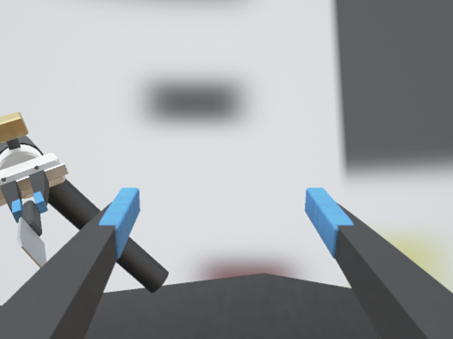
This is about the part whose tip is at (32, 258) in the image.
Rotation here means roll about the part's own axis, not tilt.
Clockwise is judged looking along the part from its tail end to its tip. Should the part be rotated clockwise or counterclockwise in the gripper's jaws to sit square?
Counterclockwise
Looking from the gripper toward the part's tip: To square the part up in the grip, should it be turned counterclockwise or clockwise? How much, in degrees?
16 deg counterclockwise
